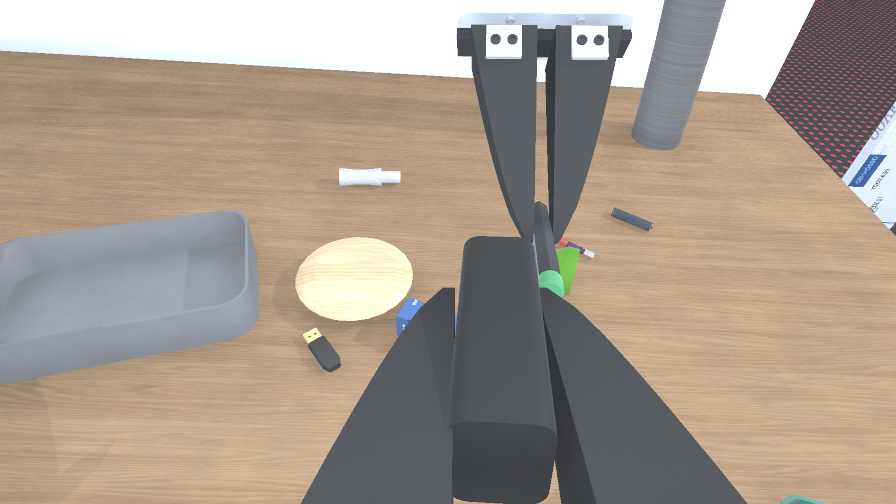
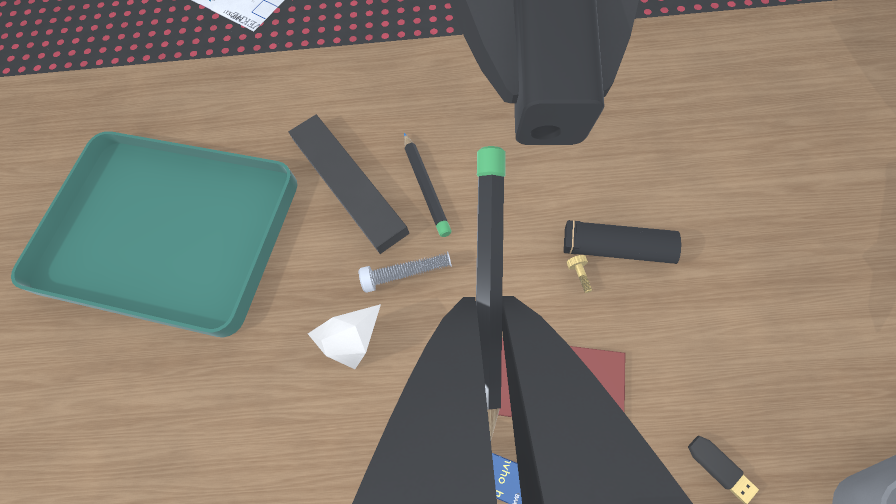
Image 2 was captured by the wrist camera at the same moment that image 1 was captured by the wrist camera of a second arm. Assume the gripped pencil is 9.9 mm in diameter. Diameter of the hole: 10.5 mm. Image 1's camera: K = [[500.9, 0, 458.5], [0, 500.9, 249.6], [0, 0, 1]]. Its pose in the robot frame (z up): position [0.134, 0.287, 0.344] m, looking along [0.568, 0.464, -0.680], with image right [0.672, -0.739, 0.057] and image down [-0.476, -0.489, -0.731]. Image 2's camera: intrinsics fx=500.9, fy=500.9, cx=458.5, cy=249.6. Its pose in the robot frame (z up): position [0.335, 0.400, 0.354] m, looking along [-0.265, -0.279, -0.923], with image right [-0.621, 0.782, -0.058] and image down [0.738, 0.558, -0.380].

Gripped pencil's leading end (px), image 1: (551, 293)
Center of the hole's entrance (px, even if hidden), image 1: (504, 282)
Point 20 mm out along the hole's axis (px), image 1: (503, 252)
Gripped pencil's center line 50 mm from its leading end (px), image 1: (542, 238)
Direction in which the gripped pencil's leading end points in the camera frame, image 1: [-0.09, 0.44, -0.90]
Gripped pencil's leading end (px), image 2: (491, 149)
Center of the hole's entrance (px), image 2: (545, 132)
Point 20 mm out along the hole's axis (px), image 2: (548, 189)
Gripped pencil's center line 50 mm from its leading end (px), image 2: (489, 294)
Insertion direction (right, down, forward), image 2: [-0.01, -0.98, 0.22]
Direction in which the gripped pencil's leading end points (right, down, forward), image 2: [0.02, -0.99, 0.10]
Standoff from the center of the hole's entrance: 3.2 mm
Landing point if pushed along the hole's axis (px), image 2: (491, 141)
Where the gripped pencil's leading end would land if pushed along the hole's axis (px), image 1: (552, 298)

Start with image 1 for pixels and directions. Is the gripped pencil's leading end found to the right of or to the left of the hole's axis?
Right

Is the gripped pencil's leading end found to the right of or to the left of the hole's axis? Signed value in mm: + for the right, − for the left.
16.7

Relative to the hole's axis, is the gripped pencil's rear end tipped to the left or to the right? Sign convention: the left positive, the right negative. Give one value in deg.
0

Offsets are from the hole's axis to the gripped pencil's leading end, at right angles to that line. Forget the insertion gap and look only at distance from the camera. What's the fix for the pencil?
Move it toward the camera.

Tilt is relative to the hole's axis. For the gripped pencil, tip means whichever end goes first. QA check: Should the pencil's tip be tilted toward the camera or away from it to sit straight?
The tip should be tilted 7° away from the camera.

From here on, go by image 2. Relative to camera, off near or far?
Far

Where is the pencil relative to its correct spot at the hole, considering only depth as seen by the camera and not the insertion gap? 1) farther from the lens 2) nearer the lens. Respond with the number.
1
